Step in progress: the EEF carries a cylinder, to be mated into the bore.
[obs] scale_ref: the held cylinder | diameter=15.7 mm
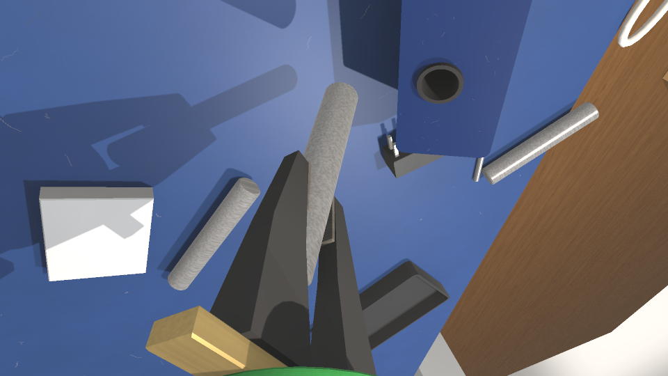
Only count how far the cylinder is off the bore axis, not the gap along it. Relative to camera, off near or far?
Far
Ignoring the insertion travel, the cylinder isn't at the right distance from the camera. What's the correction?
Bring it closer to the camera.
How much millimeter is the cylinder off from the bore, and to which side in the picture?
43 mm to the left
